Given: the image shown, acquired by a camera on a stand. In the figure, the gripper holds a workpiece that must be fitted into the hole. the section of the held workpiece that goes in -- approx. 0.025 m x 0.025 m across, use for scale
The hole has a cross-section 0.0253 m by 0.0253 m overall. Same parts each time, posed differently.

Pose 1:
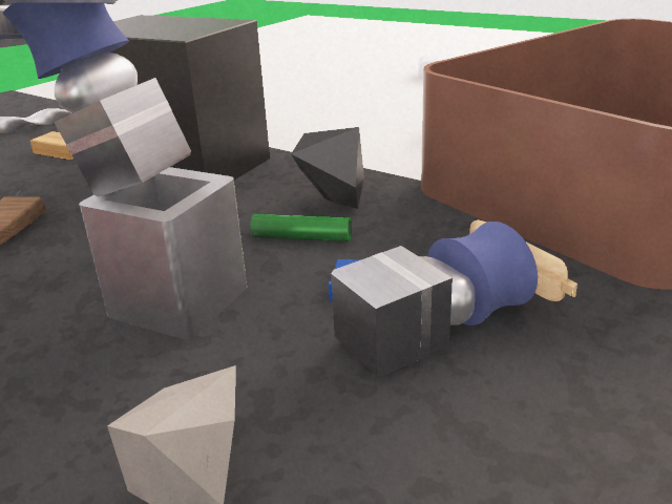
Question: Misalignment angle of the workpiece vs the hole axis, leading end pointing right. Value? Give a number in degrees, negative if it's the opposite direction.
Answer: 16.2
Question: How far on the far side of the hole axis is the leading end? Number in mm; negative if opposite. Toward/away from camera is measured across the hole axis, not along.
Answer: 2.9
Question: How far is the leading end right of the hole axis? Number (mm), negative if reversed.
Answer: -3.6
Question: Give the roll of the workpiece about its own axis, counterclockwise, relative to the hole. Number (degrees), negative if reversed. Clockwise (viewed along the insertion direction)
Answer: -2.1
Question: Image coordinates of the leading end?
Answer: x=144, y=175
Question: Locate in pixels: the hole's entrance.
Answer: x=158, y=190
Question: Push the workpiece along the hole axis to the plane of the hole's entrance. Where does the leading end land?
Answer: x=147, y=189
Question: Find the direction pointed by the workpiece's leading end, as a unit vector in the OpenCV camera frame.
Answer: [0.38, 0.87, 0.30]

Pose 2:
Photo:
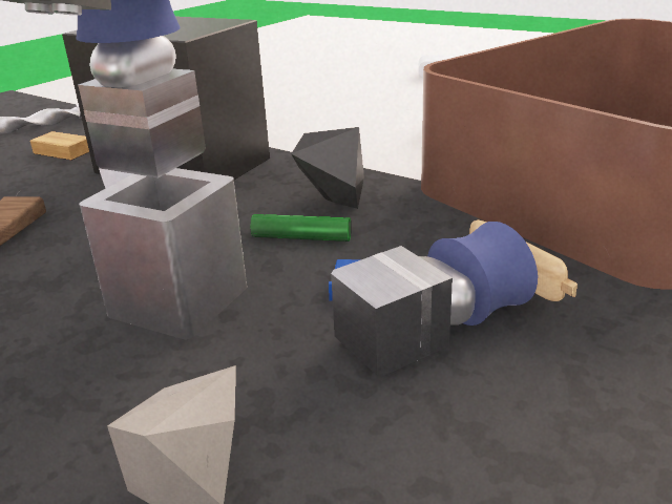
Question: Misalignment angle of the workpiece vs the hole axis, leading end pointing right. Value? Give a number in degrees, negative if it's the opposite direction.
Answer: 0.0
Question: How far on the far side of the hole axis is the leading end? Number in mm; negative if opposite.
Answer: 0.0
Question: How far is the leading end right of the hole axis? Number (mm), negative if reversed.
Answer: 0.0
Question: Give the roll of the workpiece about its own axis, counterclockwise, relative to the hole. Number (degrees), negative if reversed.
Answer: 0.0
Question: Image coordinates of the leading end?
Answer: x=152, y=160
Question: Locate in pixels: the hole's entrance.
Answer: x=158, y=190
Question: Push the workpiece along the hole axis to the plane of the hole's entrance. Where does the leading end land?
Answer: x=158, y=190
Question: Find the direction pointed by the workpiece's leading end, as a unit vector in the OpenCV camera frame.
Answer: [0.05, 0.88, 0.47]

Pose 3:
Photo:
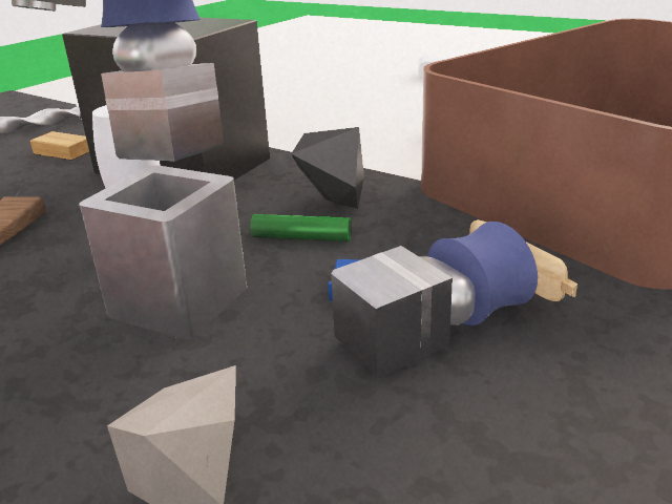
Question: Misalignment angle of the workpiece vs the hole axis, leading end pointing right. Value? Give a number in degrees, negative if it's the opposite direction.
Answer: -1.1
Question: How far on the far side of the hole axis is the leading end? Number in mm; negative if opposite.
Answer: 1.4
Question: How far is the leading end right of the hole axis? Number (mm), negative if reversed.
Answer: 6.4
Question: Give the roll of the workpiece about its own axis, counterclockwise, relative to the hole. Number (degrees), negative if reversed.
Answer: -2.0
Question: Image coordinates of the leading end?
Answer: x=171, y=152
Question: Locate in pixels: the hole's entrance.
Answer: x=158, y=190
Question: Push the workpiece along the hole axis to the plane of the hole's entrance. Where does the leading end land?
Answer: x=177, y=186
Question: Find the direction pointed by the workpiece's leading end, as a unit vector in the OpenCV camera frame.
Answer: [0.08, 0.95, 0.32]

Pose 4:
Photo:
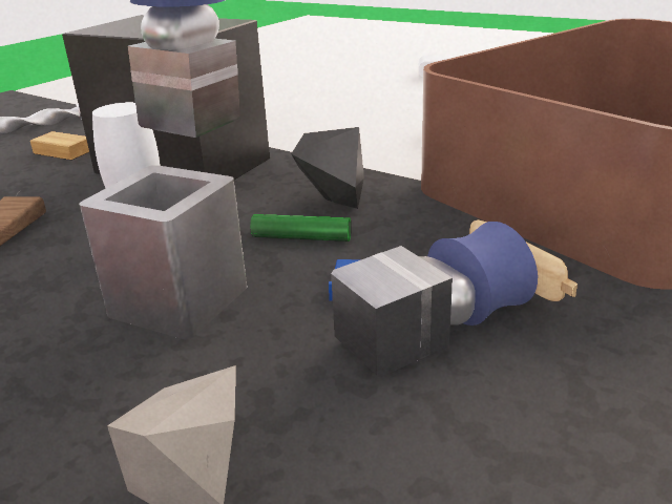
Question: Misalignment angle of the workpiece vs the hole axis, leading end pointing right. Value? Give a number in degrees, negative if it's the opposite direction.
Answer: -3.1
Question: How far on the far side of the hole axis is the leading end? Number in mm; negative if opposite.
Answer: 16.3
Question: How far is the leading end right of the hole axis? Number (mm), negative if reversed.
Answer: 14.4
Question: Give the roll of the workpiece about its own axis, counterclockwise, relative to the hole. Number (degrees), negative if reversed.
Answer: -2.1
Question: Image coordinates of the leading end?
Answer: x=190, y=123
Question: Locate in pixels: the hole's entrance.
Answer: x=158, y=190
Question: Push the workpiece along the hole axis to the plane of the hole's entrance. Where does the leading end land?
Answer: x=197, y=168
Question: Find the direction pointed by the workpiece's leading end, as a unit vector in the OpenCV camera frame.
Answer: [0.00, 0.89, 0.46]
